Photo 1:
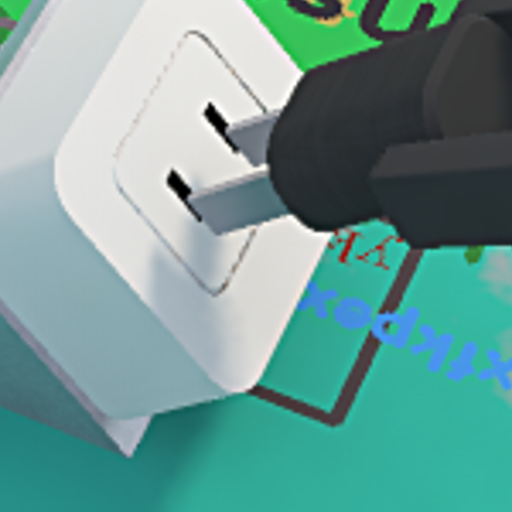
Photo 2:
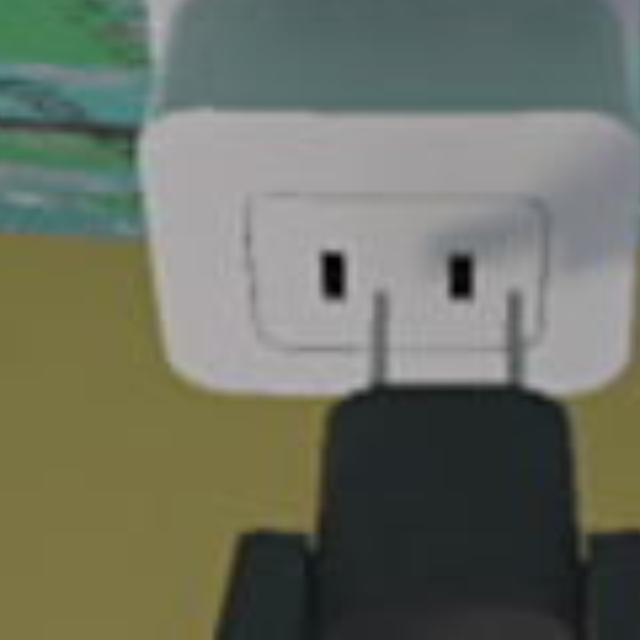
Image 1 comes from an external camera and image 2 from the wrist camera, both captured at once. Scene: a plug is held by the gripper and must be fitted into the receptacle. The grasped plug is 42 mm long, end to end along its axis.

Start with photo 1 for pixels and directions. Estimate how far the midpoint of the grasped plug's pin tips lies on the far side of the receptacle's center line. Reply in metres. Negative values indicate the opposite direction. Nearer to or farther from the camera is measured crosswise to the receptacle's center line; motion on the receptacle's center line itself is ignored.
-0.0041
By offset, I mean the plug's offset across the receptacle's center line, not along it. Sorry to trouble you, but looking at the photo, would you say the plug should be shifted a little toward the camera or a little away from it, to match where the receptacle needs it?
away
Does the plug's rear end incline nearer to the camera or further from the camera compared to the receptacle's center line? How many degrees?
0.0 deg
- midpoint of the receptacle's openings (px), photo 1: x=204, y=161
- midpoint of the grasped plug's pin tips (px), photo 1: x=220, y=180
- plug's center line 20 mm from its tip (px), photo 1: x=342, y=142
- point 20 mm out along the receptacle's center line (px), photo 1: x=323, y=123
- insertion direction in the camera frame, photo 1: [-0.63, 0.22, 0.74]
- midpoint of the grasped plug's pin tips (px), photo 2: x=447, y=309
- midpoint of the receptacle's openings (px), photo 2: x=397, y=277
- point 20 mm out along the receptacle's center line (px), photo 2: x=392, y=422
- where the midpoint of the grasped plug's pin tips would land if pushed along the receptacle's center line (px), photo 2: x=447, y=274
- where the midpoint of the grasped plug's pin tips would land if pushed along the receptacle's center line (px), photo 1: x=191, y=189
